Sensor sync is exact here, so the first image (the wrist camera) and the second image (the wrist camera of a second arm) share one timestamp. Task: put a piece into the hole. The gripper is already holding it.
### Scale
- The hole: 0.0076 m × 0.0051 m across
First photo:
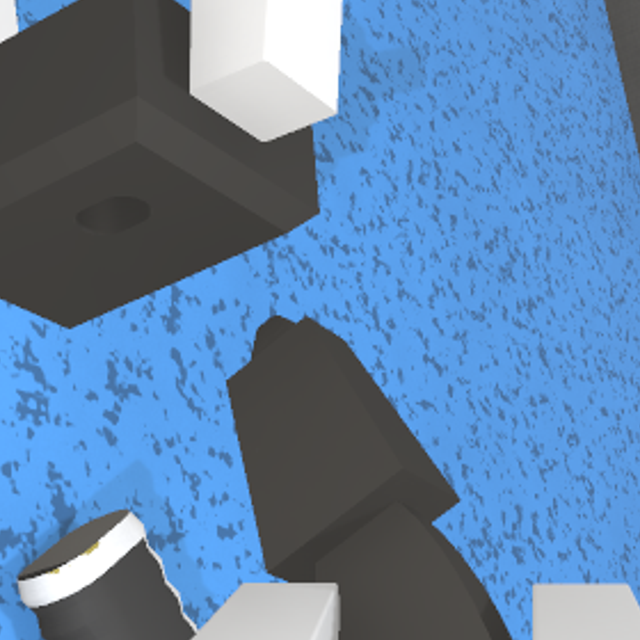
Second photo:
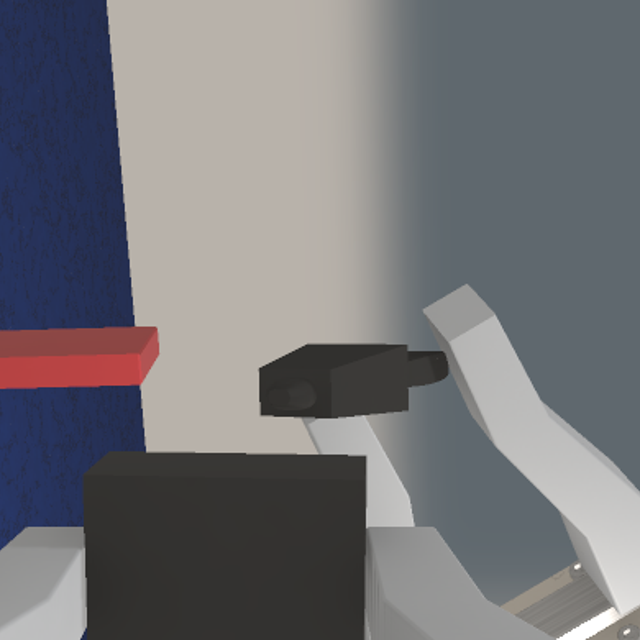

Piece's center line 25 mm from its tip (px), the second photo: (350, 378)
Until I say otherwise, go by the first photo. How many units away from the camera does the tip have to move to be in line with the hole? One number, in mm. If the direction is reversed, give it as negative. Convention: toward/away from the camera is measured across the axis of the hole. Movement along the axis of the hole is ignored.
-16.8
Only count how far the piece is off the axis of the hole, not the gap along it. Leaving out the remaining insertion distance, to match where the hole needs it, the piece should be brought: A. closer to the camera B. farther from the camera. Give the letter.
A
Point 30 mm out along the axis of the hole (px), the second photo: (291, 507)
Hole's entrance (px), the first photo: (113, 216)
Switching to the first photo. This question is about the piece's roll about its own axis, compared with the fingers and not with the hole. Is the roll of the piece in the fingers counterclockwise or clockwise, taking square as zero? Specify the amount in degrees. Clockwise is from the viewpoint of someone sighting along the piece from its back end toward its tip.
32 degrees counterclockwise
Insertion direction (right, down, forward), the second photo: [-0.08, 0.14, -0.99]
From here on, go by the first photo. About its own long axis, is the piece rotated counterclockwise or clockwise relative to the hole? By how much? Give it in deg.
2 degrees clockwise
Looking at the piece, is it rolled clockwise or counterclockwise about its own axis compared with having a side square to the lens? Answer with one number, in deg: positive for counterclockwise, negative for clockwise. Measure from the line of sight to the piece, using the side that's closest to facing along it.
+24
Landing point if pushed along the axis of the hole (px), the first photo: (268, 297)
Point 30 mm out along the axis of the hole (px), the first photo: (120, 517)
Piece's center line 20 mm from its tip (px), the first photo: (336, 471)
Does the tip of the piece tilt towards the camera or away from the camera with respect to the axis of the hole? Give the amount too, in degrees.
15 degrees away
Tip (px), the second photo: (278, 397)
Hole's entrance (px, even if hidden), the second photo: (273, 565)
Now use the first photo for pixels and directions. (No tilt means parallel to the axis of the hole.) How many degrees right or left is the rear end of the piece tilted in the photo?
15° right.
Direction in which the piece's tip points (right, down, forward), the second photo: [-0.42, 0.10, -0.90]
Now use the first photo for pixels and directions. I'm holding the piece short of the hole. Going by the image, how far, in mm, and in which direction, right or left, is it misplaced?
14.5 mm, right
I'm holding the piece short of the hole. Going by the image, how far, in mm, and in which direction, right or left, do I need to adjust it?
14.5 mm, left
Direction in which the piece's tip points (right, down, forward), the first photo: [-0.42, -0.72, 0.55]
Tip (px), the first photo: (270, 326)
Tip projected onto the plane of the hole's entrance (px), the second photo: (276, 401)
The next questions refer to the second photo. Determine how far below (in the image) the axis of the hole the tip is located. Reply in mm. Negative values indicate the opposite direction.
-22.2
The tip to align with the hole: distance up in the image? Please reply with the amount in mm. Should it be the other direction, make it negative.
-22.2
